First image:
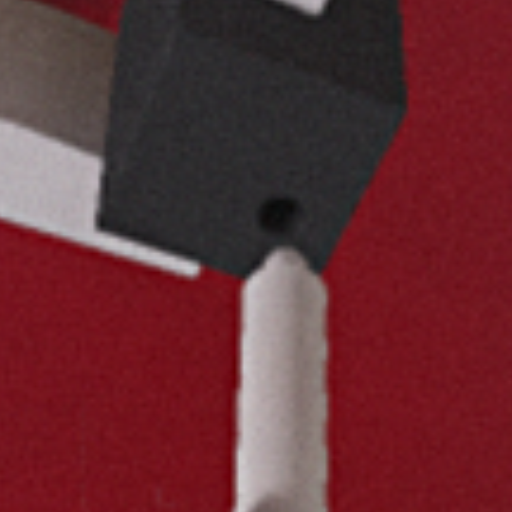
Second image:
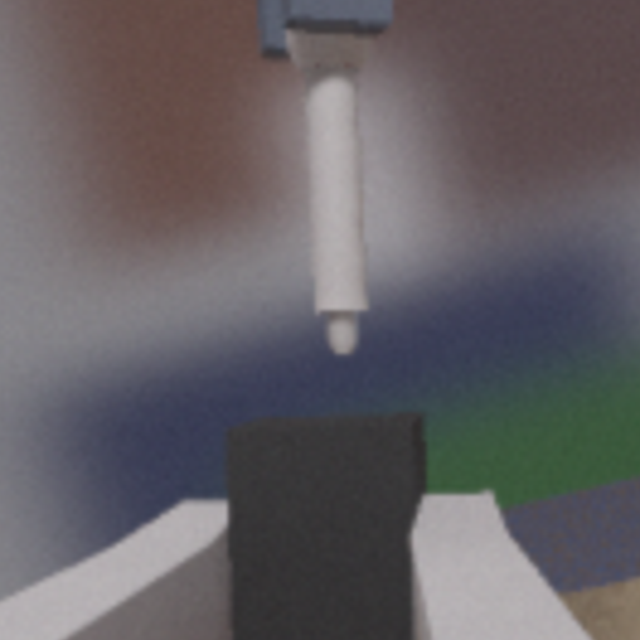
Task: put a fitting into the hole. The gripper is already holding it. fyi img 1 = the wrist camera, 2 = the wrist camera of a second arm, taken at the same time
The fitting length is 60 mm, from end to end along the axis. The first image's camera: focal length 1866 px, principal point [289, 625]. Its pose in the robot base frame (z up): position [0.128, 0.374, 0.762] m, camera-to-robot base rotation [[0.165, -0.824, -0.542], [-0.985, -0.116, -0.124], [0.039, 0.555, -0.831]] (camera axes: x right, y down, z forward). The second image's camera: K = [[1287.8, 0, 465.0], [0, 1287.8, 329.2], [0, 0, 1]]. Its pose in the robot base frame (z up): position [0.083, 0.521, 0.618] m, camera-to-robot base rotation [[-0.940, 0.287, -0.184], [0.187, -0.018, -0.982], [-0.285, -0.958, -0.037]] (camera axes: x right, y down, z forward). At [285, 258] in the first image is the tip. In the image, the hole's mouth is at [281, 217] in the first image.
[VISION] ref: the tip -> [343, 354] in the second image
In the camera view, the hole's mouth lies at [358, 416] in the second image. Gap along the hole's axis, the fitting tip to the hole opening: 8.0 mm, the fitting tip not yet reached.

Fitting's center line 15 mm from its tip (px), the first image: [283, 372]
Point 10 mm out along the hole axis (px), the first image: [280, 288]
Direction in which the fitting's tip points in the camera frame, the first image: [0.01, -0.74, 0.67]
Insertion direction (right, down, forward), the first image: [0.00, -0.75, 0.67]
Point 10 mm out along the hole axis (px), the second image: [356, 337]
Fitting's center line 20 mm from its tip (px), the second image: [336, 196]
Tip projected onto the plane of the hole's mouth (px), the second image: [345, 417]
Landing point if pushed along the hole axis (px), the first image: [285, 201]
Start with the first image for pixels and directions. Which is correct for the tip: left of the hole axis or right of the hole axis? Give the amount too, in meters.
0.0004 m right
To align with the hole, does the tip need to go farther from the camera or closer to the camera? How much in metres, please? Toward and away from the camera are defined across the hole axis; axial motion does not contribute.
0.0016 m farther
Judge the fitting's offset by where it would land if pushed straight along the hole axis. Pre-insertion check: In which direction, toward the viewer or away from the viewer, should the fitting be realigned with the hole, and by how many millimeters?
Away from the viewer, 1.6 mm
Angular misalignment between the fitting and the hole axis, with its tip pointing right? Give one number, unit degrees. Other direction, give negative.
0
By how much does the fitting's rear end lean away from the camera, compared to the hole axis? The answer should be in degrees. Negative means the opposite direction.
-1
